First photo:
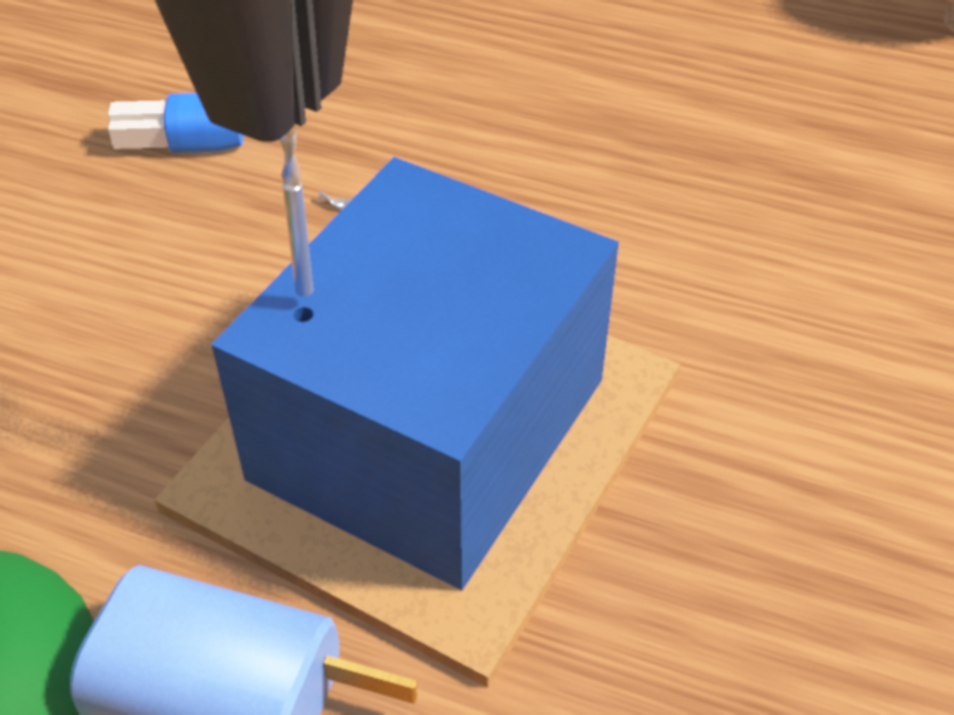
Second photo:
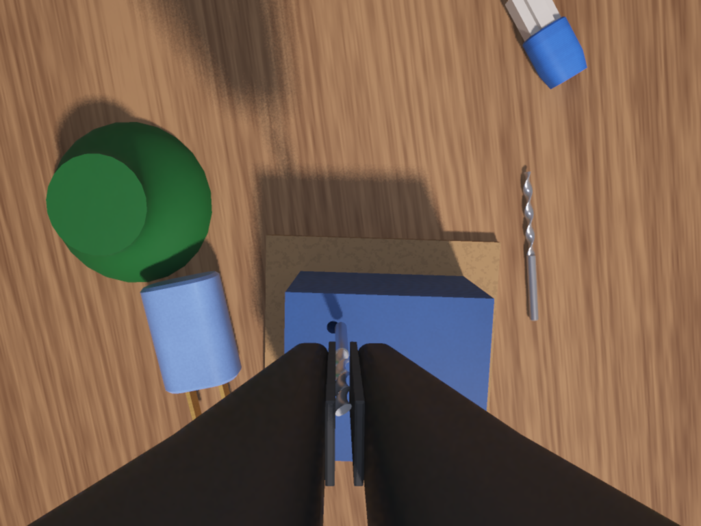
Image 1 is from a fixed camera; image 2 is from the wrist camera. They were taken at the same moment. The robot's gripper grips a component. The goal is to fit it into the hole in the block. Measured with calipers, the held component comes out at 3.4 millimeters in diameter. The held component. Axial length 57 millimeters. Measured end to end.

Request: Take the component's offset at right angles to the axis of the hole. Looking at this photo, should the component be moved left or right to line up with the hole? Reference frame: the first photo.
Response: It should be moved left.
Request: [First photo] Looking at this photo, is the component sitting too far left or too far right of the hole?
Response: It's sitting too far right.
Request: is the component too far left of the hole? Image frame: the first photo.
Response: no
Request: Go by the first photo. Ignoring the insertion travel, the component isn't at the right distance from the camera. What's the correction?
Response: Bring it closer to the camera.
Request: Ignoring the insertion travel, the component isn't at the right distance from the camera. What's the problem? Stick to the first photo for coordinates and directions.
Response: It's too far from the camera.
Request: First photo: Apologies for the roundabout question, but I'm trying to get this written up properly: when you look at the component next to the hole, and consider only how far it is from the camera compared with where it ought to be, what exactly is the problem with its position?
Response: It's too far from the camera
